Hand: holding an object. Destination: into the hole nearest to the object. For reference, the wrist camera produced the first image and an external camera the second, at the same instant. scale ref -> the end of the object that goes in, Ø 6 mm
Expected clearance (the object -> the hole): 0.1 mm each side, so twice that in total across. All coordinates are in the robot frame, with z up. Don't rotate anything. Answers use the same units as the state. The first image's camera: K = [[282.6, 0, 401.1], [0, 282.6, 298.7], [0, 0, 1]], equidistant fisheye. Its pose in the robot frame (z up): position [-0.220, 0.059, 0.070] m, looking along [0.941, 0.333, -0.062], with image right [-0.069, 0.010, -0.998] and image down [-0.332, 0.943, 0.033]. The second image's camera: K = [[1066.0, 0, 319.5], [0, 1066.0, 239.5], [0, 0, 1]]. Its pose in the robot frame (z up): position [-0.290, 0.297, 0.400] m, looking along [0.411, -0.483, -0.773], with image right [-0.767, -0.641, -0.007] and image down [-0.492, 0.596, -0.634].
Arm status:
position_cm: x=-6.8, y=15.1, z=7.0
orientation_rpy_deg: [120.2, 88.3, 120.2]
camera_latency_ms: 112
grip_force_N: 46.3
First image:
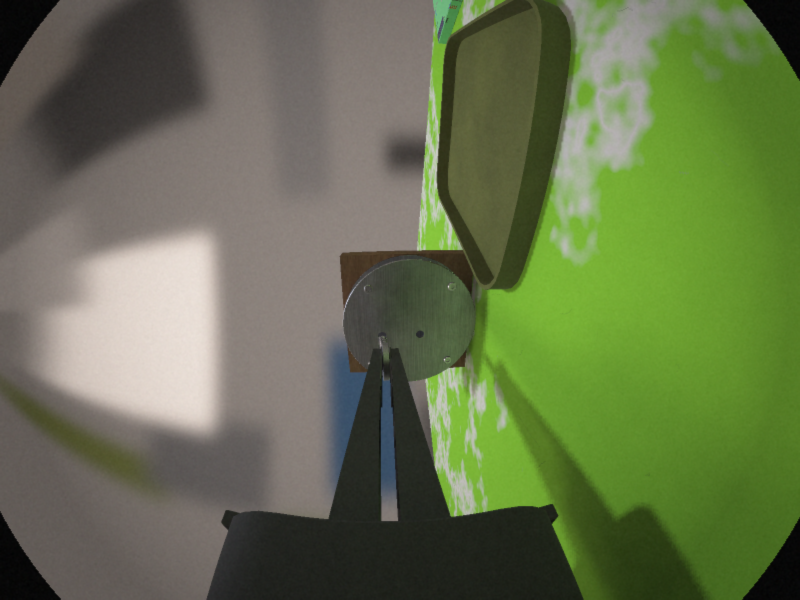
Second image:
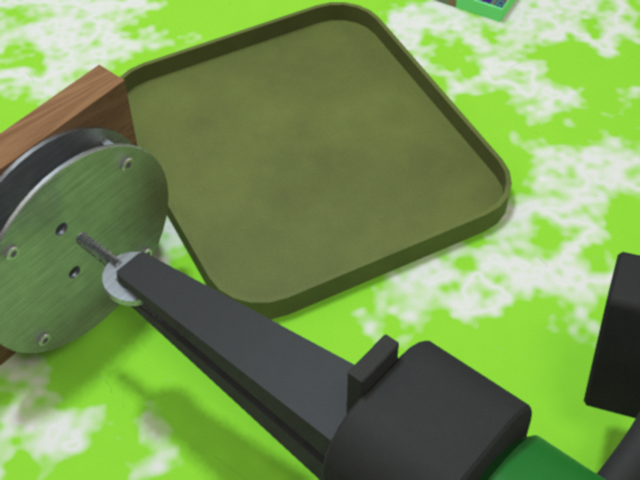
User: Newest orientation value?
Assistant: [120.2, 88.3, 120.2]

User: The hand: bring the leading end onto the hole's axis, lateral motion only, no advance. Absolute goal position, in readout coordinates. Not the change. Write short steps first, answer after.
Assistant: Now at x=-6.8, y=15.1, z=7.0
Move by x=0.0, y=0.2, z=0.0
x: -6.8 + 0.0 = -6.8
y: 15.1 + 0.2 = 15.3
z: 7.0 + 0.0 = 7.0
=> x=-6.8, y=15.3, z=7.0
